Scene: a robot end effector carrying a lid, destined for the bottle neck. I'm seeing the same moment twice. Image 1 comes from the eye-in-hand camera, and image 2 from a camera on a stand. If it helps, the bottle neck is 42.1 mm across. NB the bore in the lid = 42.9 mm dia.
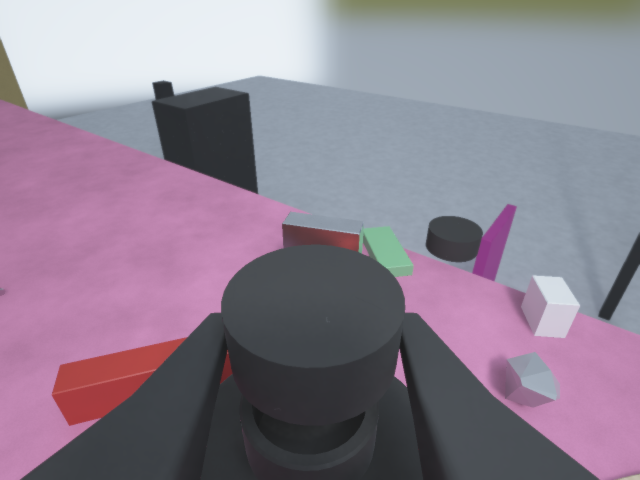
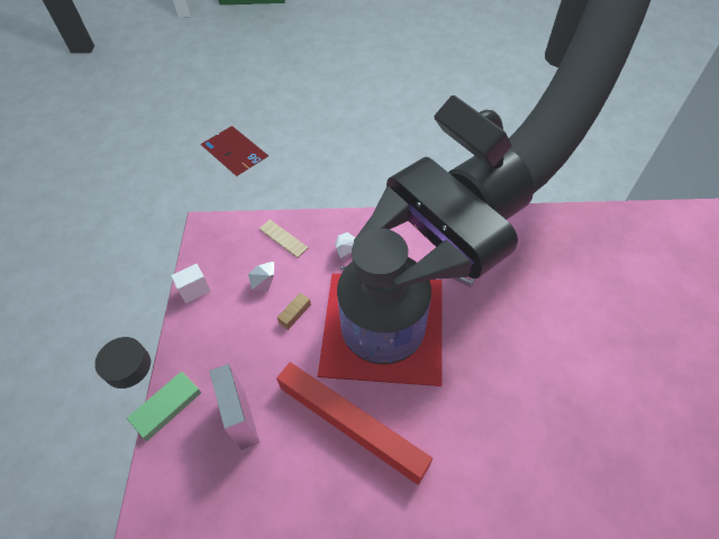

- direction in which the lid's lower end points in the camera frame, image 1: [0.00, 0.84, 0.54]
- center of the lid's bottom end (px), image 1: (314, 350)
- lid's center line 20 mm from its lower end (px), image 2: (379, 251)
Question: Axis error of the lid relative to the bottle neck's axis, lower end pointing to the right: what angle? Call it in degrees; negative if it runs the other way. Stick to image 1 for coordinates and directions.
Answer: 0
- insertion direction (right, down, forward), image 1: [0.00, 0.84, 0.54]
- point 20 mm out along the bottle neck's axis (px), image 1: (308, 352)
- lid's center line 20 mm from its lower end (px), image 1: (313, 297)
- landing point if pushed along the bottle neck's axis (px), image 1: (314, 385)
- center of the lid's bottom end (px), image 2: (379, 264)
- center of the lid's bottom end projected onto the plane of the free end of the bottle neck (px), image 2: (379, 274)
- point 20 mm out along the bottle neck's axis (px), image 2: (384, 260)
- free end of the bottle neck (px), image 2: (384, 273)
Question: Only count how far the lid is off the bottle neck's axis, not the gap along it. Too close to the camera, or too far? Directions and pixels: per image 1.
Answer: Too far.
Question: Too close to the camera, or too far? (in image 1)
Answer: Too far.
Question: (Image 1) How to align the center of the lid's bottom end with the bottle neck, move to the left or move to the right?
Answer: left
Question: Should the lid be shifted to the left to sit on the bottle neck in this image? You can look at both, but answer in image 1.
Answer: Yes
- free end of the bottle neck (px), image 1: (309, 398)
